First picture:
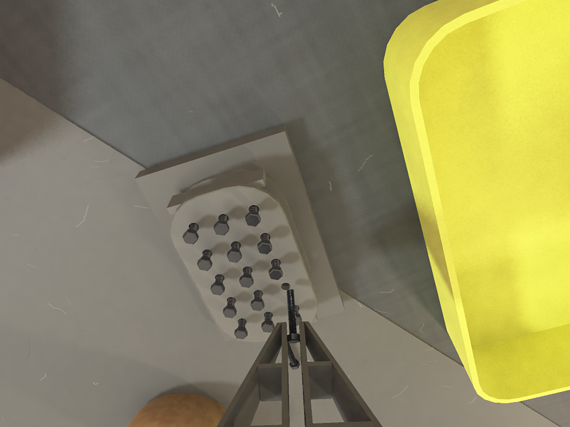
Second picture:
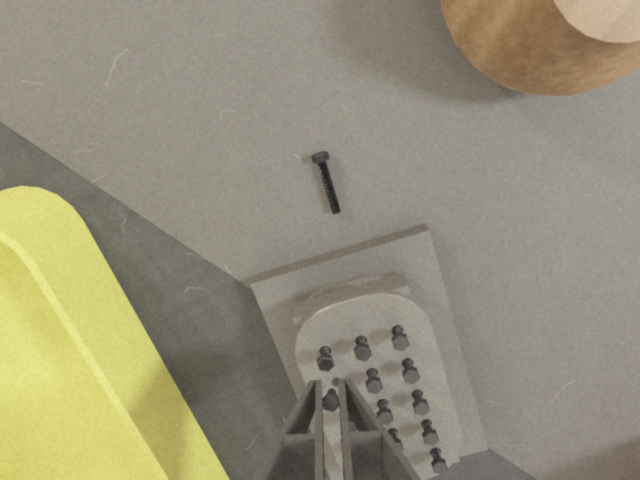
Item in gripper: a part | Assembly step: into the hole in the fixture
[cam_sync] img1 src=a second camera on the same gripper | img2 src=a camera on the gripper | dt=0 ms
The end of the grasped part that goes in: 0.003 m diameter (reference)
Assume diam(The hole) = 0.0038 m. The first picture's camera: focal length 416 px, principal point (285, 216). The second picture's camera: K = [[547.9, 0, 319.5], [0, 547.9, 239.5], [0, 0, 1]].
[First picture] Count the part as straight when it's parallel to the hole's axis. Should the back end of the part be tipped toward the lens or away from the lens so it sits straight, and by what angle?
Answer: Toward the lens, 29°

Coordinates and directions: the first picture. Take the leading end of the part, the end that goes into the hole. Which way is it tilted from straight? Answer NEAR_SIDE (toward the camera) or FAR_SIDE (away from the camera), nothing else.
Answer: NEAR_SIDE

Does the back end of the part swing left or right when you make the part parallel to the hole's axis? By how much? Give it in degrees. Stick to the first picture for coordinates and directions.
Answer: 2° left
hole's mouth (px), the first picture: (285, 286)
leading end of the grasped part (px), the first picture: (290, 290)
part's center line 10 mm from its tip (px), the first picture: (291, 315)
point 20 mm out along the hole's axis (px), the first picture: (286, 322)
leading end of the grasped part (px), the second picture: (331, 392)
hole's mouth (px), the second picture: (336, 382)
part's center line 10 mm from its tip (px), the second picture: (331, 397)
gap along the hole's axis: 3.7 mm
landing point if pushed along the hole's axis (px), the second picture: (331, 385)
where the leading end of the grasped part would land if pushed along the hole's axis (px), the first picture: (290, 284)
